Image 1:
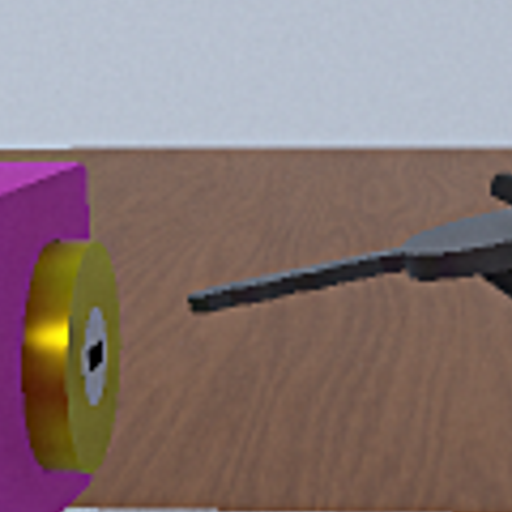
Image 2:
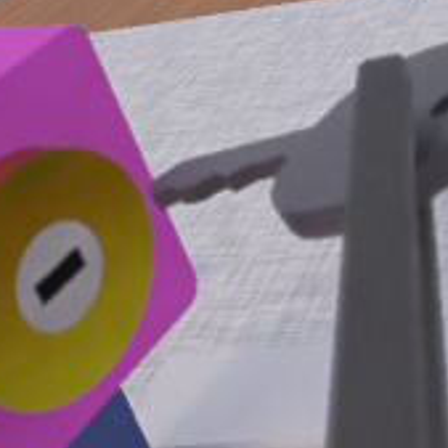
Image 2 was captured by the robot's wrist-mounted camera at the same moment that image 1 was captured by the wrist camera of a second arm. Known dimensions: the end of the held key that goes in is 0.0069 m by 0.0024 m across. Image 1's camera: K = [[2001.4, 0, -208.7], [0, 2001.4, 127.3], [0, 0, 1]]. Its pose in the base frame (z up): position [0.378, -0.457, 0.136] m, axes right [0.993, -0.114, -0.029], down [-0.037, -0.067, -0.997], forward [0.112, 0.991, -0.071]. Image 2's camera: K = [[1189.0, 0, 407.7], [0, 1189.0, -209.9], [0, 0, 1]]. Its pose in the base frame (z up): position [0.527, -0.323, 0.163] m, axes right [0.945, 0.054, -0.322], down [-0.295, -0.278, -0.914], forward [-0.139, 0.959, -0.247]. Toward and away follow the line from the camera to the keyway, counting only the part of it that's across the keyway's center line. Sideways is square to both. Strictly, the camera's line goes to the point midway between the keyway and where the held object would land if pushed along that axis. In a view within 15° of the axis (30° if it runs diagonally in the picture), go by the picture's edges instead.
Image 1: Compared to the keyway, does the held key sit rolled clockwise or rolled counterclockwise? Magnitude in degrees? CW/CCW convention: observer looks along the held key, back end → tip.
2° counterclockwise

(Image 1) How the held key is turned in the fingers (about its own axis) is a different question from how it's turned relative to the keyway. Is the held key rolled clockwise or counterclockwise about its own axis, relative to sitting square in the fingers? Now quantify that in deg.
1° clockwise

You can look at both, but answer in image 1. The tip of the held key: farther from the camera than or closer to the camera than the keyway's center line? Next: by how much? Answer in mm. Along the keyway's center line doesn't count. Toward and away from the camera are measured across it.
9 mm farther

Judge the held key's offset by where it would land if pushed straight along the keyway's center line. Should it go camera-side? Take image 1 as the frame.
Yes.

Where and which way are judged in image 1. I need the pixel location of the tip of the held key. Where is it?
[190, 303]

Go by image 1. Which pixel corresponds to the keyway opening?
[94, 356]

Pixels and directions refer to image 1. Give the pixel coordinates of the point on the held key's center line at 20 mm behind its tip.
[338, 273]

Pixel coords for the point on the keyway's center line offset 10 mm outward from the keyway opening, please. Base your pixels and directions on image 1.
[170, 359]

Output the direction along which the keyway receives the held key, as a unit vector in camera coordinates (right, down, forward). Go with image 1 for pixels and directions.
[-0.93, 0.00, 0.37]

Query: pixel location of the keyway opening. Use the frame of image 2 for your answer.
[60, 275]

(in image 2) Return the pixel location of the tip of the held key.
[156, 189]

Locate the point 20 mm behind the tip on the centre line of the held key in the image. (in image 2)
[259, 164]

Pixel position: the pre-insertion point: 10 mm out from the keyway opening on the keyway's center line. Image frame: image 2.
[113, 284]

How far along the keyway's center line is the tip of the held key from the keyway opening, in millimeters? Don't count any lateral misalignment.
11 mm

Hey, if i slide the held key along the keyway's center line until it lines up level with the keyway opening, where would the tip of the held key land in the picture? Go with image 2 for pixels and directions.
[100, 184]

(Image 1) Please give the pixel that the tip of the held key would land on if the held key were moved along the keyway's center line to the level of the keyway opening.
[111, 301]
